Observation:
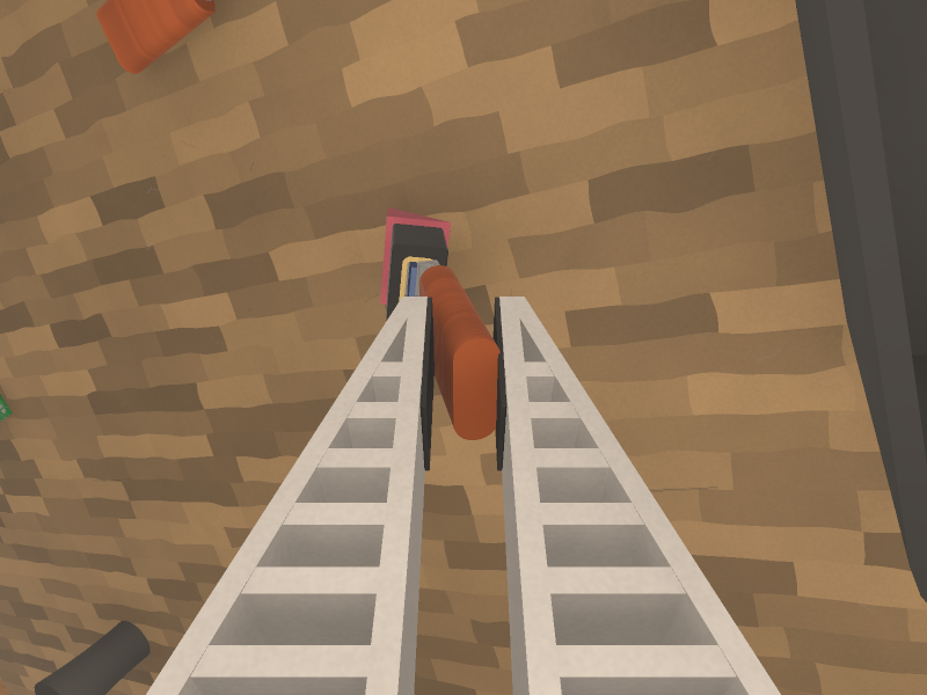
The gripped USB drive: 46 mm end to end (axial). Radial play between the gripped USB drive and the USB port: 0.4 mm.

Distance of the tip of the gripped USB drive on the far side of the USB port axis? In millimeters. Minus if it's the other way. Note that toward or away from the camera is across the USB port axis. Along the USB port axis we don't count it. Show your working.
Tip at (427, 286), USB port at (416, 288)
Gap along the axis ≈ 6.7 mm
Pushed straight in, it lands at (426, 275)
Its miss has a component of 11.7 px nearer to the camera
Scale that way ≈ 4.11 px/mm
Offset = 11.7 / 4.11 = 2.8 mm
Answer: -2.8
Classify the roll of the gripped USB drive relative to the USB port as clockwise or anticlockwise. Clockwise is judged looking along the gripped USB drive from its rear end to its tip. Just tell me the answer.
anticlockwise
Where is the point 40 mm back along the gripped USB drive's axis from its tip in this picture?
(468, 374)
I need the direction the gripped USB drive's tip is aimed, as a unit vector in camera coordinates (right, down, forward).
[-0.22, -0.44, 0.87]
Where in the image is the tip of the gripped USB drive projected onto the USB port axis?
(417, 299)
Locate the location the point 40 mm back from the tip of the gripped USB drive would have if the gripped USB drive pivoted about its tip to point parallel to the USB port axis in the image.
(438, 373)
